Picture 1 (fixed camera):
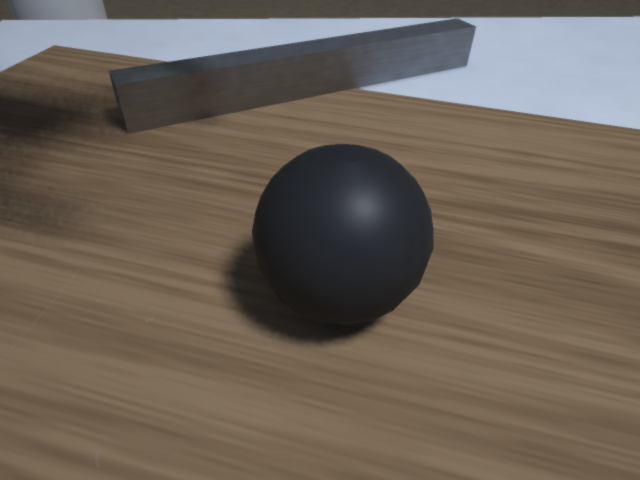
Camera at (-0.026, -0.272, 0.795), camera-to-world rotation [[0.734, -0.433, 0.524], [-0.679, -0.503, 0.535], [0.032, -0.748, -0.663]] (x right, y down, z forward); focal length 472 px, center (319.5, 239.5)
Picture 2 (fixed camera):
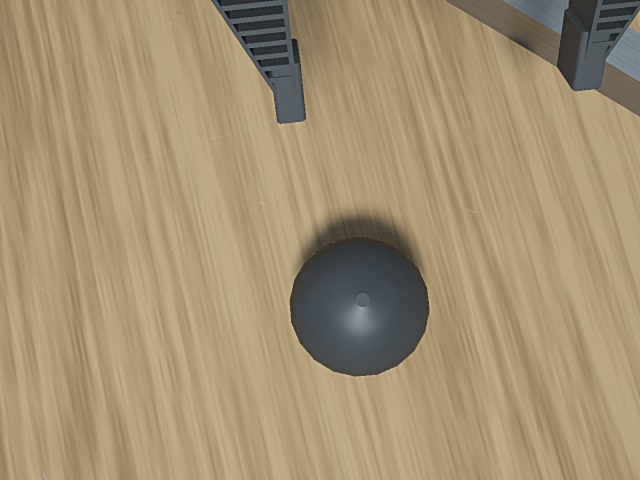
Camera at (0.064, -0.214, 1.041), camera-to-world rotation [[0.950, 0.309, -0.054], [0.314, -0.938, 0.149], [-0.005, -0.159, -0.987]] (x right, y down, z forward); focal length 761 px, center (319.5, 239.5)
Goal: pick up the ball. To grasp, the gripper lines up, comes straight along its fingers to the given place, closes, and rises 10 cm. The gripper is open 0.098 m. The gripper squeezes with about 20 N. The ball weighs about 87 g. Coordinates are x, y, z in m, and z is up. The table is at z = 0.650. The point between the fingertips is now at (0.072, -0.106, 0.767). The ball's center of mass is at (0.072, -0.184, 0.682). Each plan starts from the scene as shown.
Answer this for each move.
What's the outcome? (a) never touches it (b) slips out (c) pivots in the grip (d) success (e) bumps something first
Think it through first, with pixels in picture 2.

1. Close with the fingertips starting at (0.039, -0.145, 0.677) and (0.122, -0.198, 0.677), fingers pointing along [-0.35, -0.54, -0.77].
Open fingertips: (319, 209) and (450, 368)
Their height above the table: 0.027 m
Way in: clear.
The fingers overlap it by 0.026 m from their tips.
Width at the pads: 0.062 m
Once gripped, the pads press on it about 20° from head-on.
Weight: about 87 g
Center of mass: (359, 305)
The pads can hold that.
Answer: d

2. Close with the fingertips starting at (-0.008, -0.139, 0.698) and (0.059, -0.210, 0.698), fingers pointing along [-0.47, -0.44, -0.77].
Open fingertips: (226, 156) and (316, 350)
Their height above the table: 0.048 m
Way in: a finger hits the ball at (369, 327).
Answer: e

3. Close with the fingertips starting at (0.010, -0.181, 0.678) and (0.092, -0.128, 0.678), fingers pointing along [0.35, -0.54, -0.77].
Open fingertips: (237, 260) and (434, 210)
Their height above the table: 0.028 m
Way in: clear.
The fingers overlap it by 0.005 m from their tips.
They meet a corner or a slope.
That's too steep for friction to hold.
Answer: b

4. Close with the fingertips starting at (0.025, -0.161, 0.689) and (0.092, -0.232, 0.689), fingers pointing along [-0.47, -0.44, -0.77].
Open fingertips: (279, 227) and (369, 421)
Their height above the table: 0.039 m
Way in: clear.
The fingers overlap it by 0.038 m from their tips.
Width at the pads: 0.061 m
Once gripped, the pads press on it about 20° from head-on.
Weight: about 87 g
Center of mass: (359, 305)
The pads can hold that.
Answer: d

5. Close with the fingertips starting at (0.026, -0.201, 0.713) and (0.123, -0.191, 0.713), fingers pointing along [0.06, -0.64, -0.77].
Open fingertips: (248, 305) and (472, 355)
Their height above the table: 0.063 m
Way in: clear.
The fingers overlap it by 0.009 m from their tips.
They meet a corner or a slope.
That's too steep for friction to hold.
Answer: b
